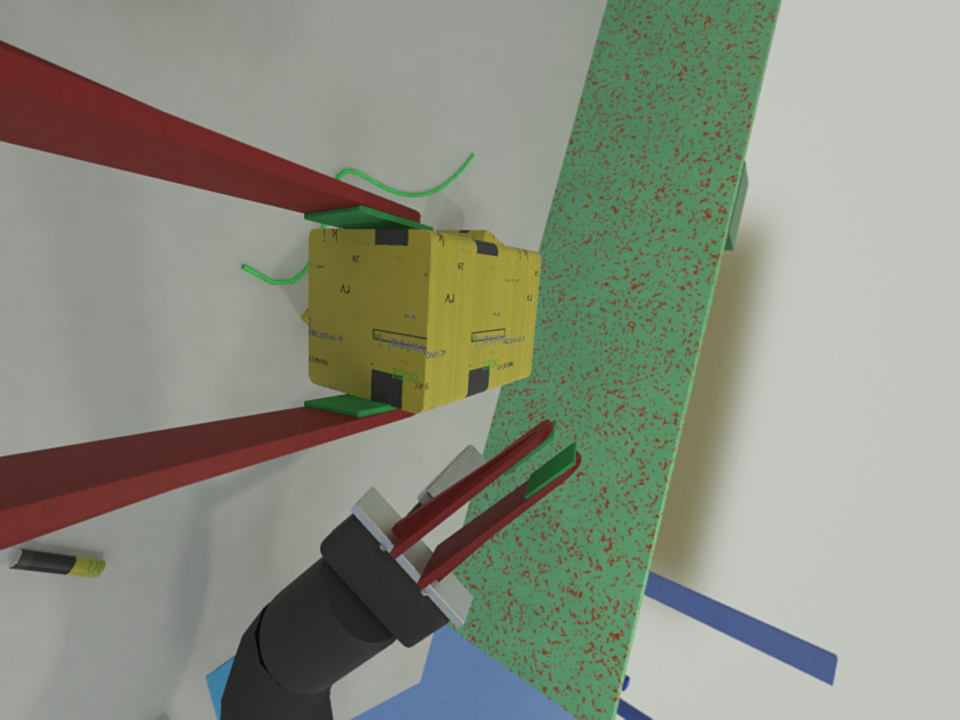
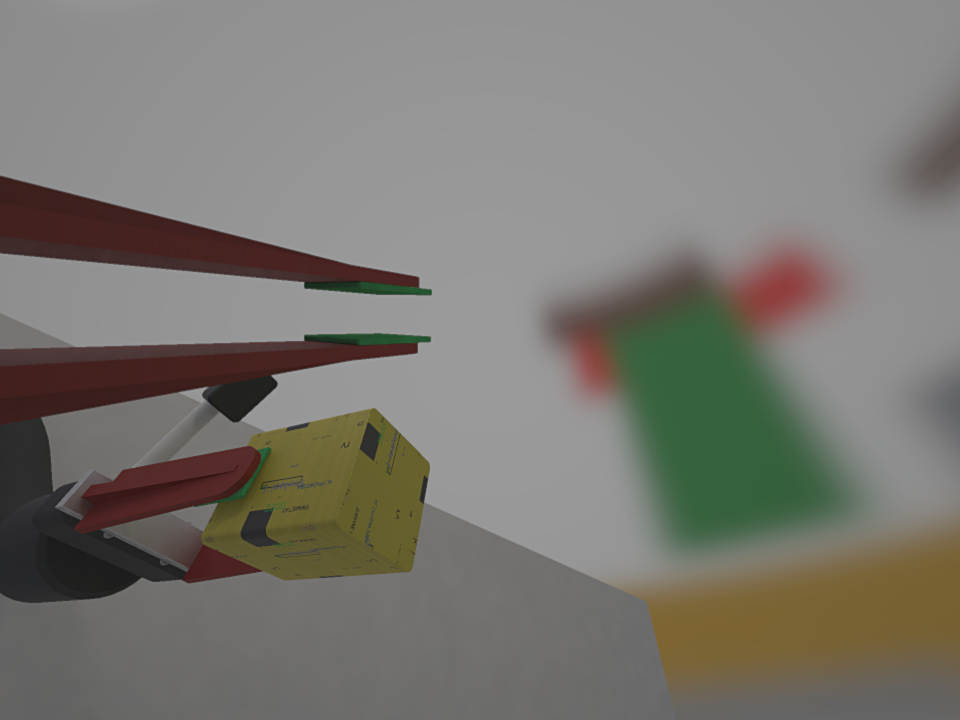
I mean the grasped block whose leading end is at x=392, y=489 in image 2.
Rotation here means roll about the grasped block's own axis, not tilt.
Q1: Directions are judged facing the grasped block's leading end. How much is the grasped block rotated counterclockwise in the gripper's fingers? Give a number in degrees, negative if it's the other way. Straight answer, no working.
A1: 4.7
